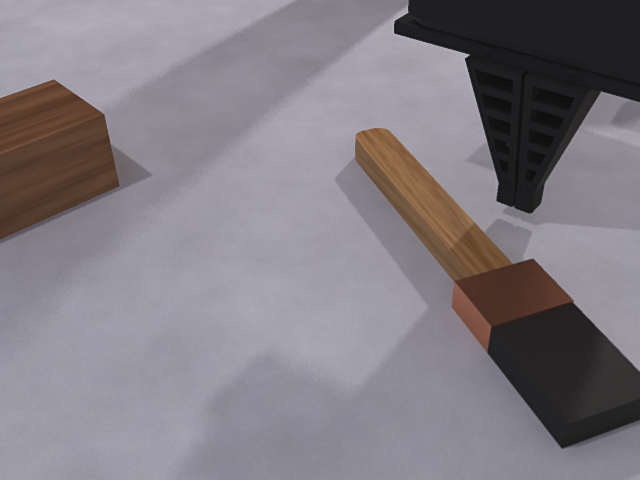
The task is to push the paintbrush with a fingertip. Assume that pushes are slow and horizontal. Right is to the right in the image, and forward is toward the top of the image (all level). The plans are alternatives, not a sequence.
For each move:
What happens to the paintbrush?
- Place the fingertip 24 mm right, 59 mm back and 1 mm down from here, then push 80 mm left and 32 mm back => It slides, and turns clockwise by about 40° (seen from above).
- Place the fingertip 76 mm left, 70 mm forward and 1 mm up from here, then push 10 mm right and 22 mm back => It slides along with almost no turn.
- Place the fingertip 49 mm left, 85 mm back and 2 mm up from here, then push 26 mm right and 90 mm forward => It slides, and turns clockwise by about 15° (seen from above).
